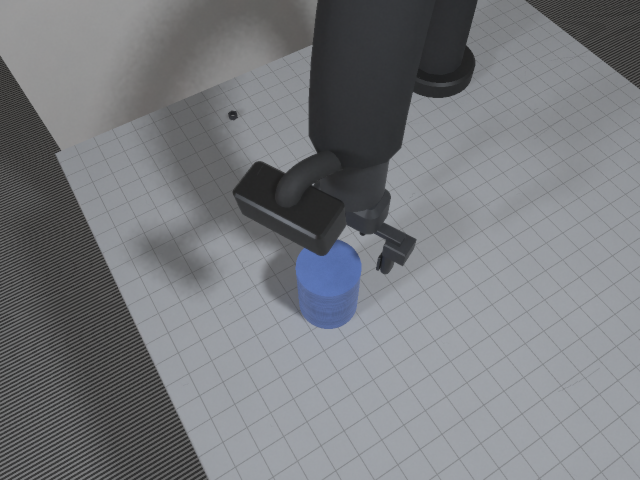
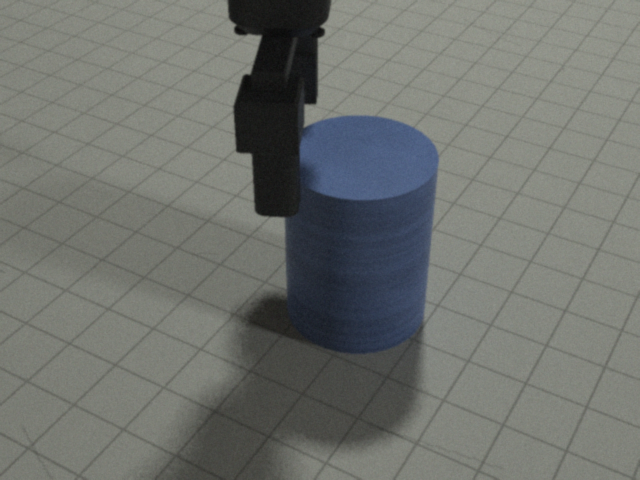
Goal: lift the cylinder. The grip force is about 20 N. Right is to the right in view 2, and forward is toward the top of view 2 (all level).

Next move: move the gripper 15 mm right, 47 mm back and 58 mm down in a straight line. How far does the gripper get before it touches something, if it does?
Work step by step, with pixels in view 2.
Path of the gripper's tip: (289, 147) to (332, 363)
Height above the table: 68 mm to 10 mm
After 19 mm, a finger hits the cylinder at (325, 119).
Answer: About 19 mm
